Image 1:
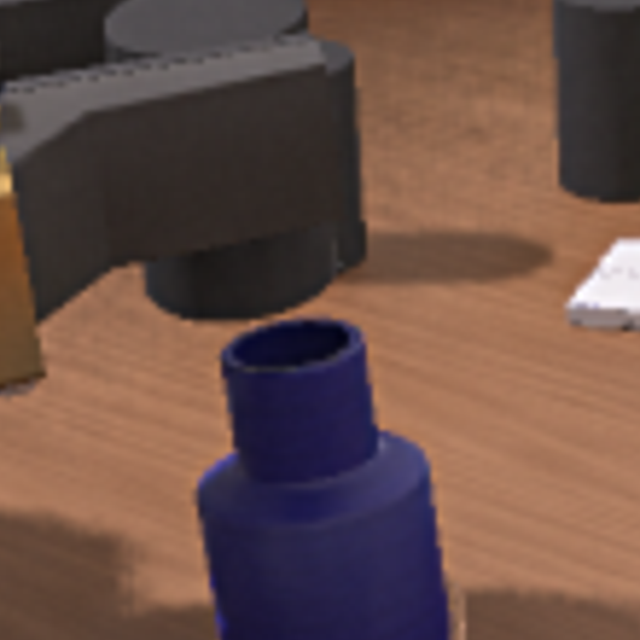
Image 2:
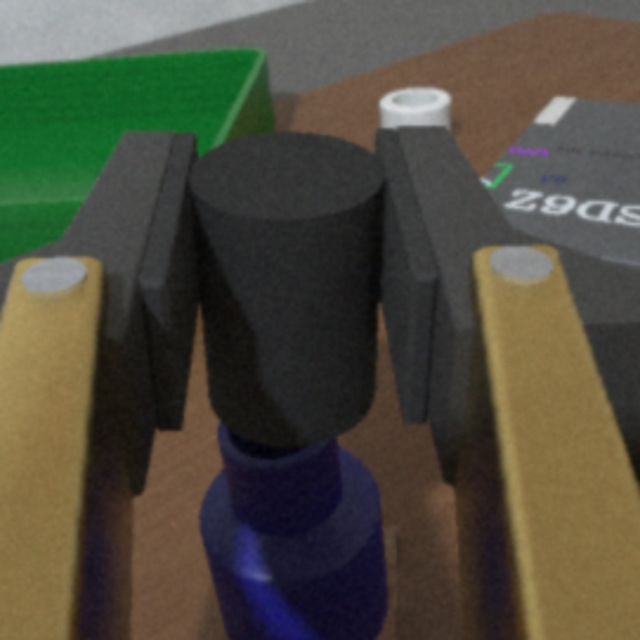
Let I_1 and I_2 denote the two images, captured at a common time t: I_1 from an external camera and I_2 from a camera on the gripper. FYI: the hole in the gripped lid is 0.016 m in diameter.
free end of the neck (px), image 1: (291, 344)
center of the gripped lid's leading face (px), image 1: (242, 279)
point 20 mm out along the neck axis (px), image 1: (262, 157)
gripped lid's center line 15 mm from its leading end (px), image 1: (222, 140)
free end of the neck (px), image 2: (275, 423)
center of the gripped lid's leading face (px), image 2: (292, 387)
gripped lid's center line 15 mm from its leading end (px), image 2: (289, 279)
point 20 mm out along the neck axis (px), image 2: (253, 293)
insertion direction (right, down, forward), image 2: [0.10, 0.86, 0.50]
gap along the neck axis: 9.0 mm
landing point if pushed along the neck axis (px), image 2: (300, 444)
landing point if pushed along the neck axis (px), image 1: (255, 362)
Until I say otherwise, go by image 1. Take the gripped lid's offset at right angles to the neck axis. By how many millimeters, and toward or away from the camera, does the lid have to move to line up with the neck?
3.4 mm away from the camera.
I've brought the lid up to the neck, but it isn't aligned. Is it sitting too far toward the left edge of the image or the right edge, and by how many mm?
The left edge, 3.8 mm
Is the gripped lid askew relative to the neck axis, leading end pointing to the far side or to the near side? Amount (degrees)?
5° to the far side
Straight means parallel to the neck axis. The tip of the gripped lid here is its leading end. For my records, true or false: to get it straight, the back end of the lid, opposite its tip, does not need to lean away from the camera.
False
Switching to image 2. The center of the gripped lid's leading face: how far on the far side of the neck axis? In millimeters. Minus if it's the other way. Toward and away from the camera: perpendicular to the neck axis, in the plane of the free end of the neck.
-4.3
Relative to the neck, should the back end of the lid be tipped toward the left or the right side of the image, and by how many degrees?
Toward the left side, 6 degrees
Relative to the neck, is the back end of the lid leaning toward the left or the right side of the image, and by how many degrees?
Toward the right side, 6 degrees
